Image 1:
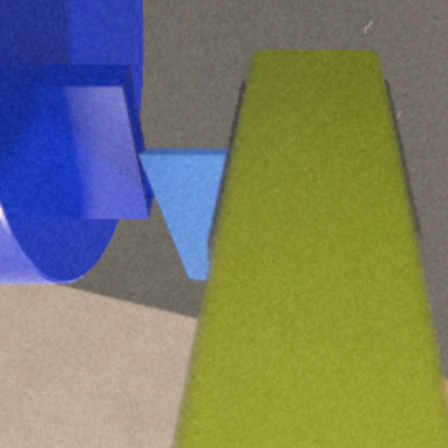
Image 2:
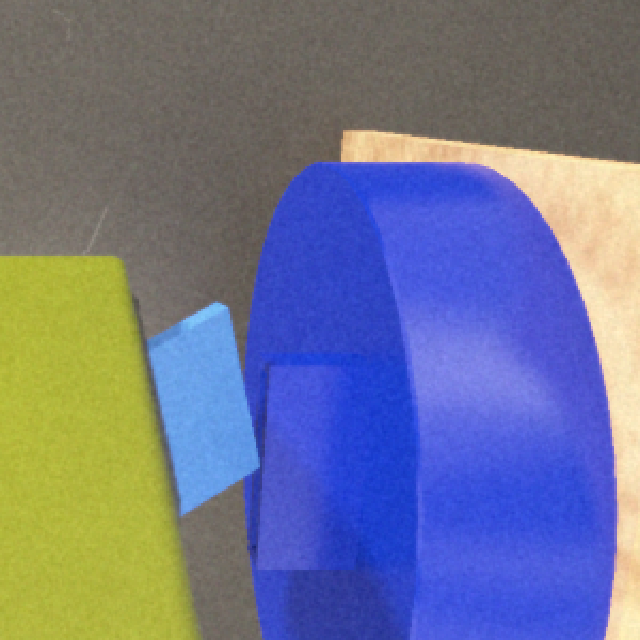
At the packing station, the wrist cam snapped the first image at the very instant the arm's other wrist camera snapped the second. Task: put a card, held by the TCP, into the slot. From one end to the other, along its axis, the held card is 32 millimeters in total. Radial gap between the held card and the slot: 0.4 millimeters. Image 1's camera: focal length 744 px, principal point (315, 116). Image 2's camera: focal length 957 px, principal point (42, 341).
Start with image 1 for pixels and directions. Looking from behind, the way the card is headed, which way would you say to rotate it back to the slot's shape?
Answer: Counterclockwise.

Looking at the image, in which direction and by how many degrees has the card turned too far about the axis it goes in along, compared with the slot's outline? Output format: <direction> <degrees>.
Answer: clockwise 12

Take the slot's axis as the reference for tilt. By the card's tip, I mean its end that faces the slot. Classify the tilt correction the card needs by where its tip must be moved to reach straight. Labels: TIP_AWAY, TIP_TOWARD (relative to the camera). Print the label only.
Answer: TIP_TOWARD

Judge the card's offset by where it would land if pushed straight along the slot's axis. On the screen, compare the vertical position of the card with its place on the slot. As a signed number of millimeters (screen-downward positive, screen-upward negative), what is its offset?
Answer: +11.2 mm

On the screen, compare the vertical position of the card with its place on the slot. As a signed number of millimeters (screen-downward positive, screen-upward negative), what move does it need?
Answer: -11.2 mm

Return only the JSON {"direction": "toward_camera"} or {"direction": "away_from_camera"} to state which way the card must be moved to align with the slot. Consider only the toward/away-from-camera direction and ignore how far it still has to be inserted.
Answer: {"direction": "toward_camera"}

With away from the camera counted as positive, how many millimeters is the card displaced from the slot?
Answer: 4.9 mm
